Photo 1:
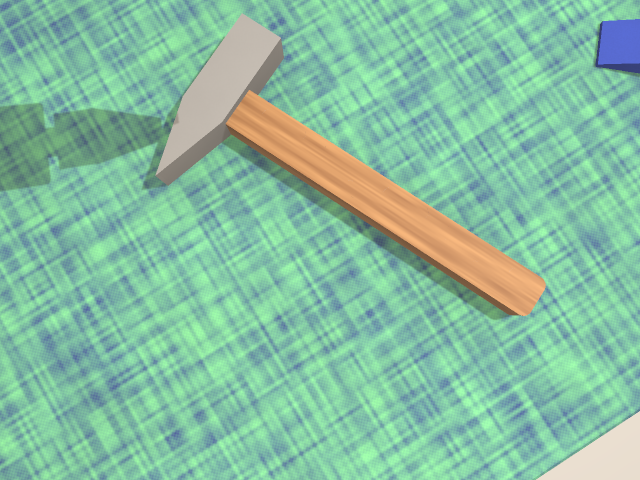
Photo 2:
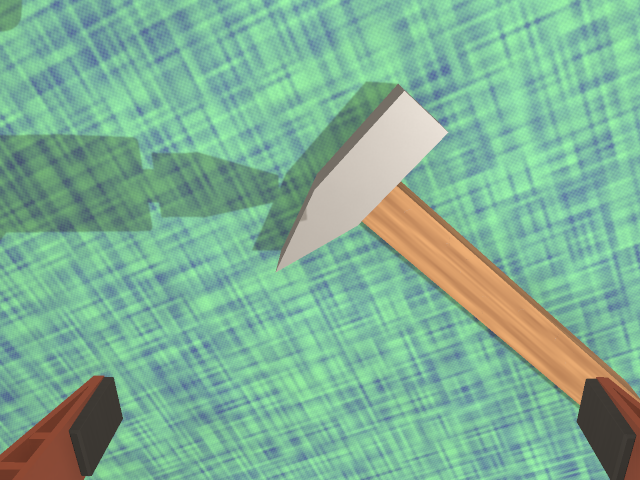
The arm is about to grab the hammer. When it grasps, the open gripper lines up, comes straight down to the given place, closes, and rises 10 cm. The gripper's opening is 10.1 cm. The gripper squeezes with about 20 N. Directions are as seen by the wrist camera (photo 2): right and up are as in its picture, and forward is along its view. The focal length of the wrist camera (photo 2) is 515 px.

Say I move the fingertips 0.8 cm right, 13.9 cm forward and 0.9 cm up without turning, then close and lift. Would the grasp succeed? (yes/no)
no

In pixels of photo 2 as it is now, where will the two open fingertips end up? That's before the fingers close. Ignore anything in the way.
(244, 293) and (451, 292)

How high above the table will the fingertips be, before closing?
1.4 cm
